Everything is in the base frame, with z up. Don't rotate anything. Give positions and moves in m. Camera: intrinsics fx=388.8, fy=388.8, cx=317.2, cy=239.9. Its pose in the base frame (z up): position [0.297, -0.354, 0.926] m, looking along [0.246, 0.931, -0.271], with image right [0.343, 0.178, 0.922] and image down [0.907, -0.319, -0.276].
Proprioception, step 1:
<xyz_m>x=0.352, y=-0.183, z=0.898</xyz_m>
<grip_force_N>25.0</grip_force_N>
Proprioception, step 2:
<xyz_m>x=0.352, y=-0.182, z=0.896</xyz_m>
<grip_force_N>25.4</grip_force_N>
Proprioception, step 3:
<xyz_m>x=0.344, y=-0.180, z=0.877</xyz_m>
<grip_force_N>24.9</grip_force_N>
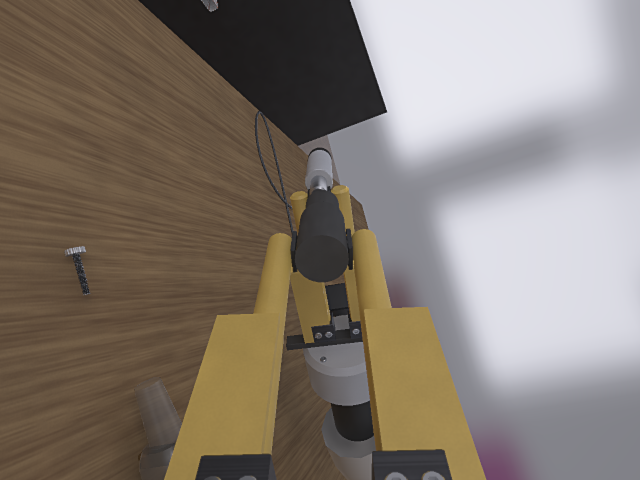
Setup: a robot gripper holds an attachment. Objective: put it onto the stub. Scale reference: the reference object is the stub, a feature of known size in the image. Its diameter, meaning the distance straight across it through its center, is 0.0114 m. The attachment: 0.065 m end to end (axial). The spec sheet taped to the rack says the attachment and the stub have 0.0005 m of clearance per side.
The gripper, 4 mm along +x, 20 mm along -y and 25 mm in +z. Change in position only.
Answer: x=0.004, y=-0.020, z=0.025

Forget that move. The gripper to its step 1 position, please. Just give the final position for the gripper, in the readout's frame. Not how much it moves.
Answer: x=0.352, y=-0.183, z=0.898

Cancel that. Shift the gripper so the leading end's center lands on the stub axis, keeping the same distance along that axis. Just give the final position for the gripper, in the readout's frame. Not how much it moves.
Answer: x=0.344, y=-0.180, z=0.874
